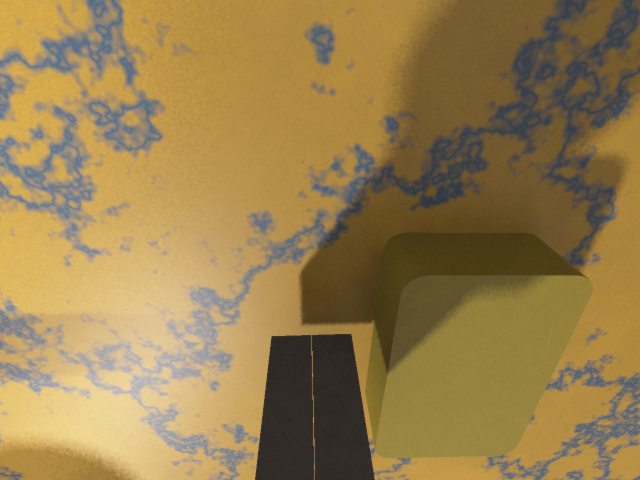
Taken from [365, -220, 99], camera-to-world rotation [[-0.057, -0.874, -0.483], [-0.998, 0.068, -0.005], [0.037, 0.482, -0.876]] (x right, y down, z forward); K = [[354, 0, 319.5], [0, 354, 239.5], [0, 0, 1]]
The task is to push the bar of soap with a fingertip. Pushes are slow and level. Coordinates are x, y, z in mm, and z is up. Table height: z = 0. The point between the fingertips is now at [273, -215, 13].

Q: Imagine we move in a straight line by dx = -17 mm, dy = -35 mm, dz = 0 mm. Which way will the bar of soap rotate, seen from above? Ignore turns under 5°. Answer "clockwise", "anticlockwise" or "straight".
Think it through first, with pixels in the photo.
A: The push goes from [312, 357] to [411, 384].
In the photo, it goes mostly right.
The center of mass is at [454, 353].
The push's line passes below the center of mass.
Pushing right, below the center of mass, turns it counterclockwise.
Answer: anticlockwise

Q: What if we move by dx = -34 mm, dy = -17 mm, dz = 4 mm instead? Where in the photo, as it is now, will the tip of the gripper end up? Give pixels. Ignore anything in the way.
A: [364, 428]

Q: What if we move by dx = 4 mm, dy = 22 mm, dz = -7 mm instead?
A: [249, 337]
